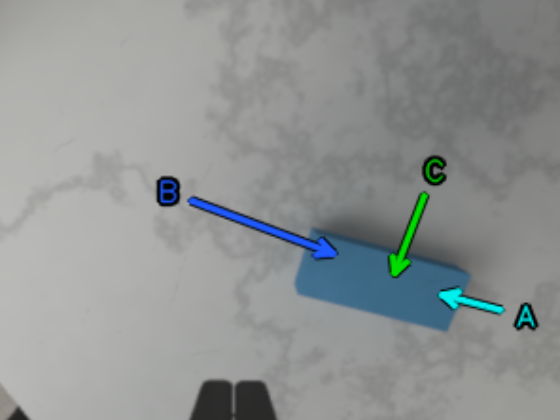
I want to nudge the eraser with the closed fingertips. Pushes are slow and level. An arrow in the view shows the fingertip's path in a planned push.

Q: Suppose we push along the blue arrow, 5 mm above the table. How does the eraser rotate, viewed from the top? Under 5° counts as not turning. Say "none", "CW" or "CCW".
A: none
